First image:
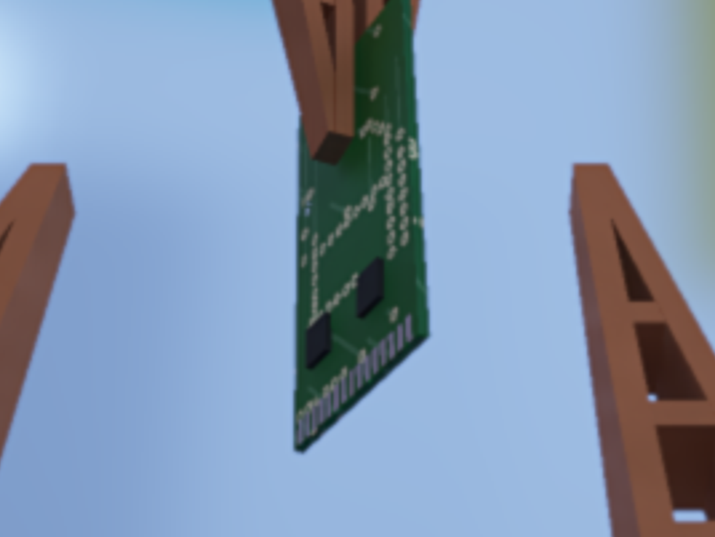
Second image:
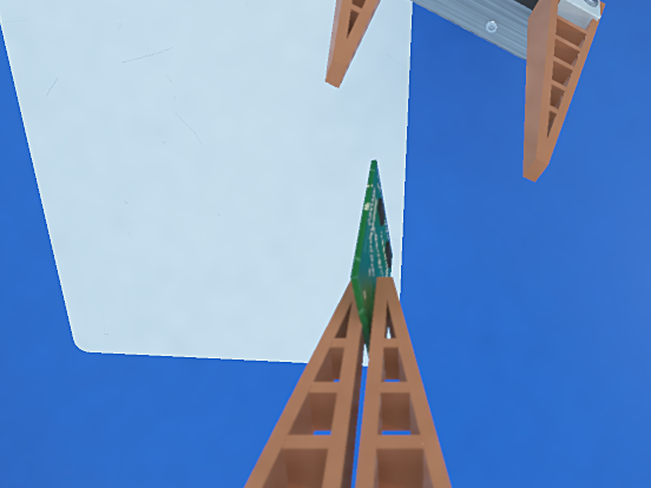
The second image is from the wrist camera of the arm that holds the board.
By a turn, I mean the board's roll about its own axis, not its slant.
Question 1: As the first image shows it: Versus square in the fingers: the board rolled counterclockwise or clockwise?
Clockwise
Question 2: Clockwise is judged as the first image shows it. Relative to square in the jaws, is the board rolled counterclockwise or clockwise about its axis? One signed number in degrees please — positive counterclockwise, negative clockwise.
-6.8
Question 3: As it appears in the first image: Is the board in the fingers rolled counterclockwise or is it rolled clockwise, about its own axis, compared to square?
Clockwise
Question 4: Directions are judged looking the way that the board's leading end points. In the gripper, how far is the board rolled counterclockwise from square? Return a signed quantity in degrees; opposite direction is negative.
6.8
